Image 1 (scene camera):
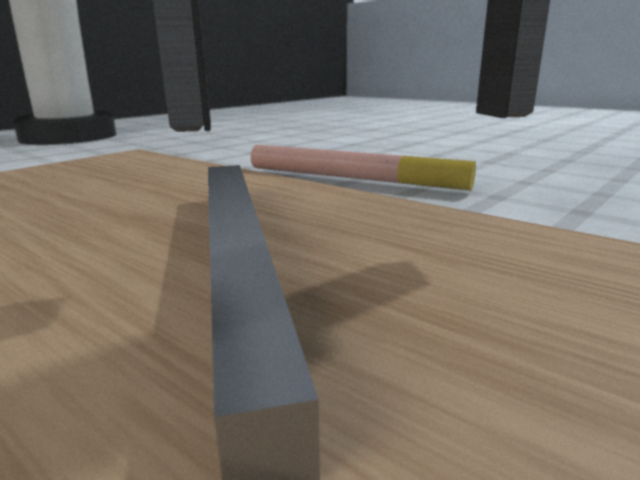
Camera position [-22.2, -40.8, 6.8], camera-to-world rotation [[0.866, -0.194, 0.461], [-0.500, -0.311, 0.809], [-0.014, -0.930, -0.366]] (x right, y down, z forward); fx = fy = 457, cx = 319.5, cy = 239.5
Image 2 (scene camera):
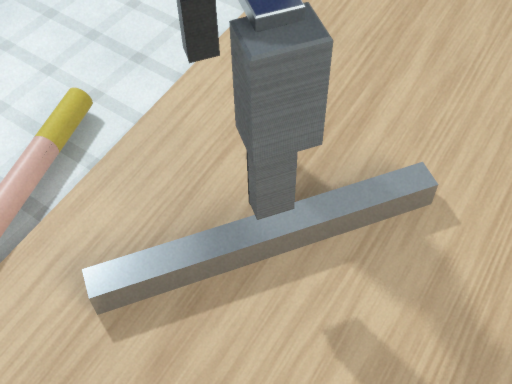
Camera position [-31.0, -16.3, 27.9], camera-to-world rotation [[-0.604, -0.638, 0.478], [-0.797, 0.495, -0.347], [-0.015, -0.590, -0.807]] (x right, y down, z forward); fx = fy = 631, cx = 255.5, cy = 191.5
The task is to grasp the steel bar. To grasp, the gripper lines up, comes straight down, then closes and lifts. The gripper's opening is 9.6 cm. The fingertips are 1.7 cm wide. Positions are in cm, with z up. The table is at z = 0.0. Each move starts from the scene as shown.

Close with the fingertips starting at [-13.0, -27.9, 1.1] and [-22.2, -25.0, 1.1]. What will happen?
It's held firmly, and lifts cleanly.

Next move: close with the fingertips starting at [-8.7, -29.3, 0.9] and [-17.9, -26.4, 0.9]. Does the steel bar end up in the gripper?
No.

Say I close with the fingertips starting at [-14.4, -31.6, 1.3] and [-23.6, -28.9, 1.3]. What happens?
It's held firmly, and lifts cleanly.

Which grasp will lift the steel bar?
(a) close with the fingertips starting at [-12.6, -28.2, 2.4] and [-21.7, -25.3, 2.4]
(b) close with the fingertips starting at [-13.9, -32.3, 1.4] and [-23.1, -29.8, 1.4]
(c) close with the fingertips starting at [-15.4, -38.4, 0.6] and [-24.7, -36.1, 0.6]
(b)

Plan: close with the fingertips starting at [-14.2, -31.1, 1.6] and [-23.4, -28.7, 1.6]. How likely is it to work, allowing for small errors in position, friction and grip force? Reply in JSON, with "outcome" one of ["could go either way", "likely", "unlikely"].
{"outcome": "could go either way"}
